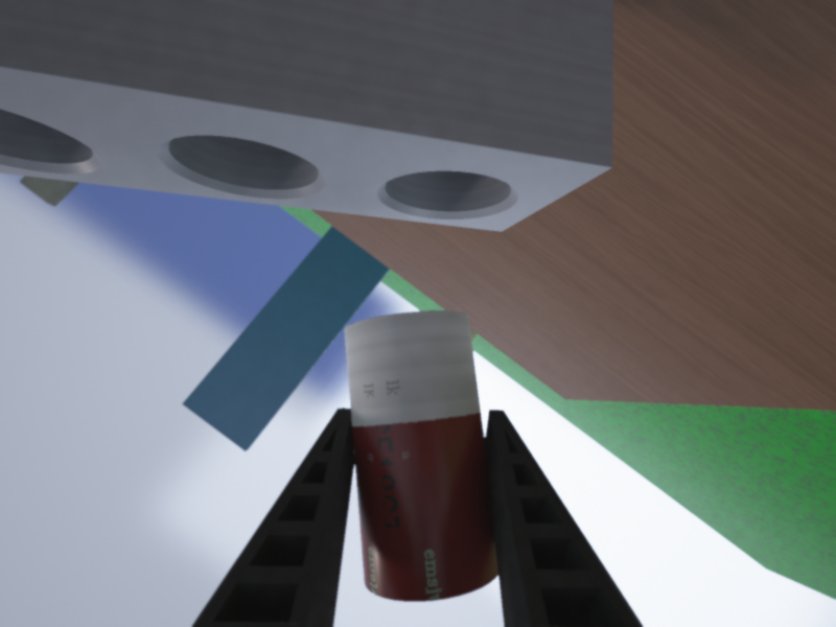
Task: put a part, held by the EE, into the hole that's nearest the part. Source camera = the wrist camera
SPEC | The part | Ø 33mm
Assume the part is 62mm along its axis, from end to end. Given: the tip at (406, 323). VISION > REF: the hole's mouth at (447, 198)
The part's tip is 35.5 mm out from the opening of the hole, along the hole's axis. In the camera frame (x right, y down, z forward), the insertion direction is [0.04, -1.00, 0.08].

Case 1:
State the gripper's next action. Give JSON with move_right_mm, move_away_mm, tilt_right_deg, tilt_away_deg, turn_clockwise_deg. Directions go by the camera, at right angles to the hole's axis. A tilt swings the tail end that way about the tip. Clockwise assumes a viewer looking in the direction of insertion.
{"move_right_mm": 9.5, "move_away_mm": 3.1, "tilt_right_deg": -9, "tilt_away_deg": 6, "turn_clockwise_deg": 0}
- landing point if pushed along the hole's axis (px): (412, 193)
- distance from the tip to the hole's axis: 10.0 mm
